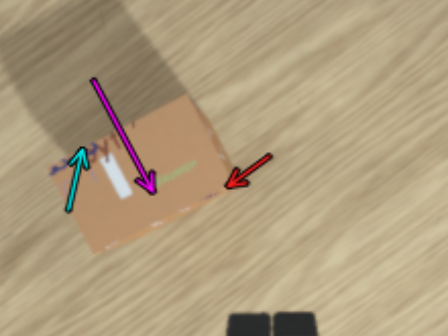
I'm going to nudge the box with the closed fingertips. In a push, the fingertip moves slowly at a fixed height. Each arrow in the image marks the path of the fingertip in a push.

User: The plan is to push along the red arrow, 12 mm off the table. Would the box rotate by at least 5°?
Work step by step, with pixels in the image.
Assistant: The push goes from [269, 156] to [228, 185].
In the image, it goes mostly left.
The center of mass is at [159, 177]. Projected to the push's height, it's at [171, 178].
The push's line passes below the center of mass.
Pushing left, below the center of mass, turns it clockwise.
Answer: Yes.
